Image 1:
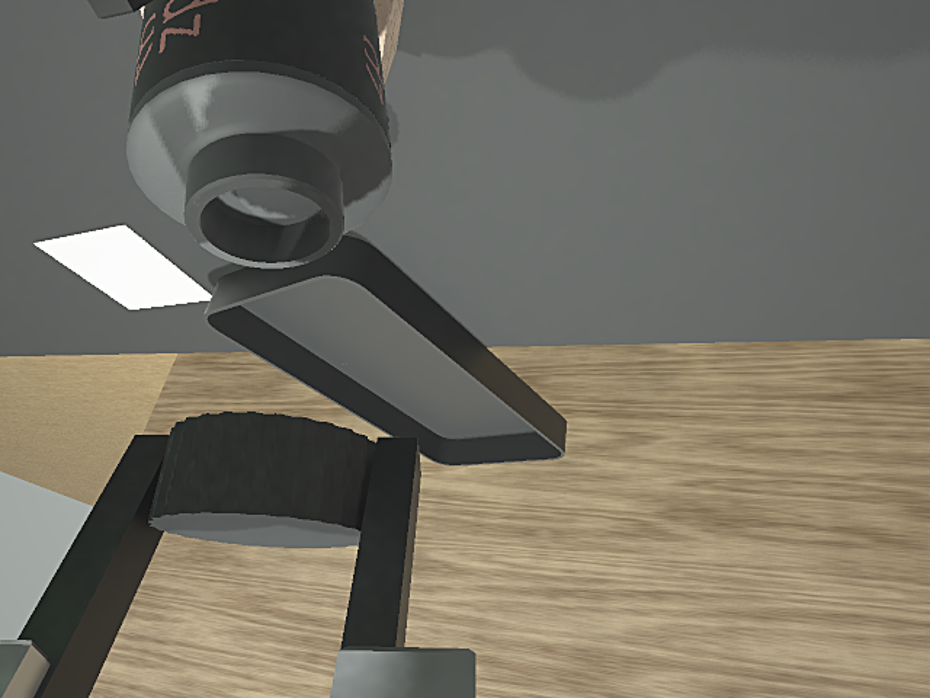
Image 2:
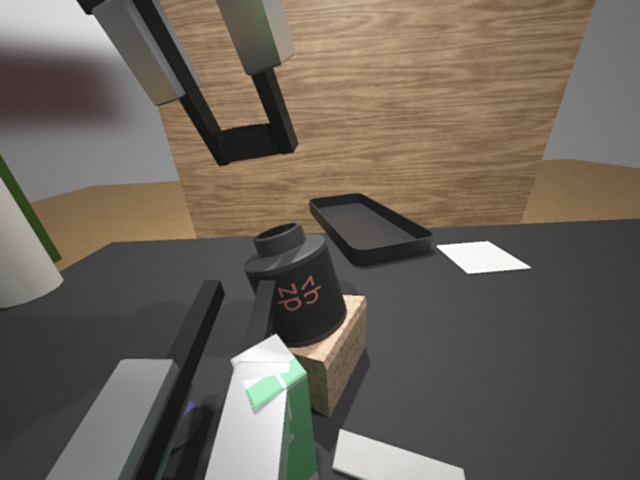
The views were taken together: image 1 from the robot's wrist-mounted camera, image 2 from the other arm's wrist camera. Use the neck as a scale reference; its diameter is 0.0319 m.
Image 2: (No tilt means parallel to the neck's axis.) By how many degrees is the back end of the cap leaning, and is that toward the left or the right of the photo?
7.8°, toward the right.
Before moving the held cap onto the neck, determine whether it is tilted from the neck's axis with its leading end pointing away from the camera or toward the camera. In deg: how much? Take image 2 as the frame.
5.5° away
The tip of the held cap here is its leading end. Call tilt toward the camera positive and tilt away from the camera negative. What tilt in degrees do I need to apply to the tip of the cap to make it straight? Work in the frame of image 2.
+5.5°
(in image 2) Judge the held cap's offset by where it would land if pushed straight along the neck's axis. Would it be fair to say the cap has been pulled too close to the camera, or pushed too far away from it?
pushed
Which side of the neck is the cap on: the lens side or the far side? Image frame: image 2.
the far side
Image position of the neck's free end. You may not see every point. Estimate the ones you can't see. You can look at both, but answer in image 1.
[267, 228]
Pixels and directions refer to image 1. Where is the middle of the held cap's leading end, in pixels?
[279, 445]
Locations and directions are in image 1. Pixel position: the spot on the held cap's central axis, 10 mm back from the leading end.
[270, 499]
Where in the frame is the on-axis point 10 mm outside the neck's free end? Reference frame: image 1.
[267, 268]
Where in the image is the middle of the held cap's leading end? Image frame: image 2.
[255, 158]
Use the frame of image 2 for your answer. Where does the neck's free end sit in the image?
[276, 230]
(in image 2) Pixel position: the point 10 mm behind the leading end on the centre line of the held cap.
[251, 140]
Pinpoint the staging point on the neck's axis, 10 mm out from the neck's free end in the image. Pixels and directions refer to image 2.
[271, 215]
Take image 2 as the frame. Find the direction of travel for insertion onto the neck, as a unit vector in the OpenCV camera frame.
[0.30, 0.91, 0.27]
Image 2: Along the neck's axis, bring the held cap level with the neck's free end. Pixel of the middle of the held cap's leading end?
[281, 227]
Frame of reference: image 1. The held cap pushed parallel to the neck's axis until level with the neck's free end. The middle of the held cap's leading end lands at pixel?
[278, 247]
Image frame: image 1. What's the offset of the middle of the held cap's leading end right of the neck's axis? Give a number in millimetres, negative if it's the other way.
2.3
